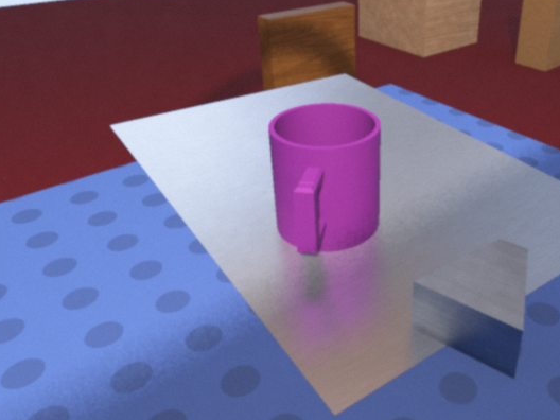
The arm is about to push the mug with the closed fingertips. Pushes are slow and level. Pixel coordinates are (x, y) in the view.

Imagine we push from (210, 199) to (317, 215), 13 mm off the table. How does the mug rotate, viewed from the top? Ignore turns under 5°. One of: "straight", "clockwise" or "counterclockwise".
counterclockwise
